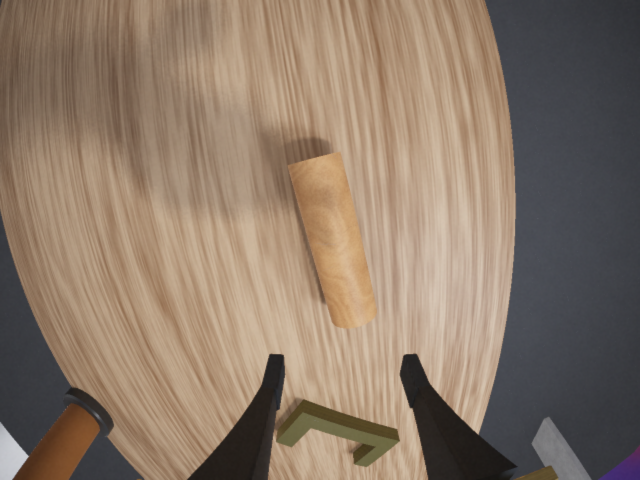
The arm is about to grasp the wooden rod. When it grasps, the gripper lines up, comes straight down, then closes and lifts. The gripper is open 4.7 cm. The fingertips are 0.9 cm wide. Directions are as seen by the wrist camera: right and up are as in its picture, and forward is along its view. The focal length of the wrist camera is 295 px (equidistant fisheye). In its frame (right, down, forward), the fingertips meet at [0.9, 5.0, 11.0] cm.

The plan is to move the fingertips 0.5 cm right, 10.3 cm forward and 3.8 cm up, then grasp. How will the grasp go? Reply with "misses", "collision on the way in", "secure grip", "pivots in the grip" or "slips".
secure grip

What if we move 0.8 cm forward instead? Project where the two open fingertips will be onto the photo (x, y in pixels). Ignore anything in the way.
[286, 357] and [396, 357]

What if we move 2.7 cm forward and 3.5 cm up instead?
[289, 271] and [389, 273]

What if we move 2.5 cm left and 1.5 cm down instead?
[228, 391] and [339, 398]

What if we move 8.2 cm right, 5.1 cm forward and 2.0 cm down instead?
[432, 355] and [495, 348]

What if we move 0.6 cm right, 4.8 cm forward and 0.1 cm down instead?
[305, 332] and [389, 332]

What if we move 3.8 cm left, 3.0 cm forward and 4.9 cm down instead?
[226, 415] and [310, 422]

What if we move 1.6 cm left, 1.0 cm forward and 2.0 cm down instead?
[254, 392] and [358, 396]

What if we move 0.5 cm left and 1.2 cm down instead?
[273, 389] and [387, 390]
